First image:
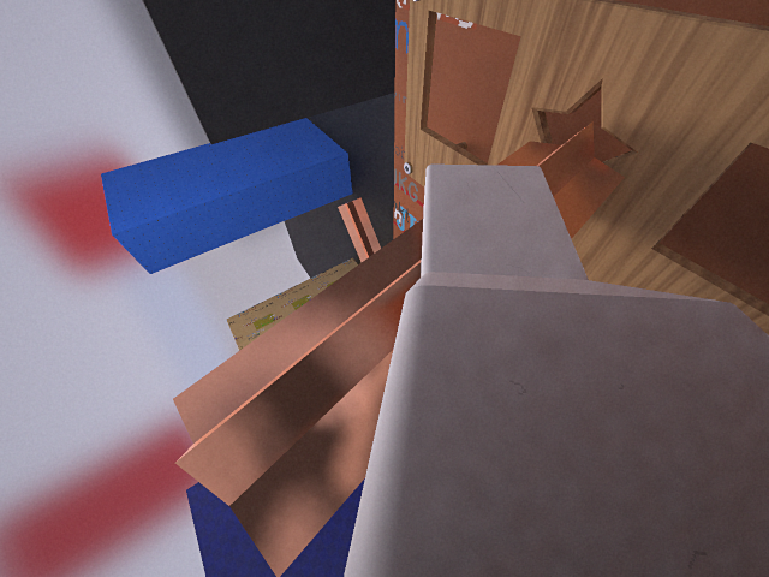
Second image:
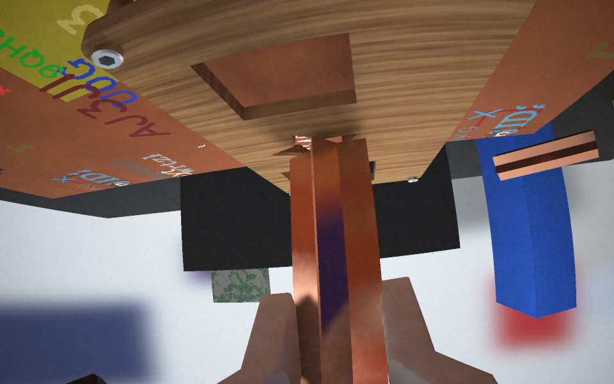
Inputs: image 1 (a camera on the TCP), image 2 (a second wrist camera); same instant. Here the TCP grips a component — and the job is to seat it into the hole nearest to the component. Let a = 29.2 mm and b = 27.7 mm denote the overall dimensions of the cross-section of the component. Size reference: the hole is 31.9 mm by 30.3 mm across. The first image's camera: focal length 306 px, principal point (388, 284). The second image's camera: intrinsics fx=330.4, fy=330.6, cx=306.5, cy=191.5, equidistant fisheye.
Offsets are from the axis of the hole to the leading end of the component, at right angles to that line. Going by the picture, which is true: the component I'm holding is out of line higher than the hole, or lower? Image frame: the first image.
lower
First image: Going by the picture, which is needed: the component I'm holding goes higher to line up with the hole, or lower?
higher
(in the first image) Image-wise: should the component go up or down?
Up
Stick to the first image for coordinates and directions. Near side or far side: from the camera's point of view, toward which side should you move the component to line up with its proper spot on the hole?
Near side
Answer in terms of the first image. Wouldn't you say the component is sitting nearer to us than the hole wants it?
No
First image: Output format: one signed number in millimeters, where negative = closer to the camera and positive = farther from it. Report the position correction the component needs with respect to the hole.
-1
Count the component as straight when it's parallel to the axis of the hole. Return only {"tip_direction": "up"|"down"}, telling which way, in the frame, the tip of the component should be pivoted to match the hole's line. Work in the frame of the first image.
{"tip_direction": "down"}
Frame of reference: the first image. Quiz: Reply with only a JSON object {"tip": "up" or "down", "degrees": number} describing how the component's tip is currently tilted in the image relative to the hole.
{"tip": "up", "degrees": 9}
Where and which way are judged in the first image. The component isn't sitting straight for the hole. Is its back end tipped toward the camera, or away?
Toward
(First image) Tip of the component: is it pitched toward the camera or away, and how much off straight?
Away, 8°
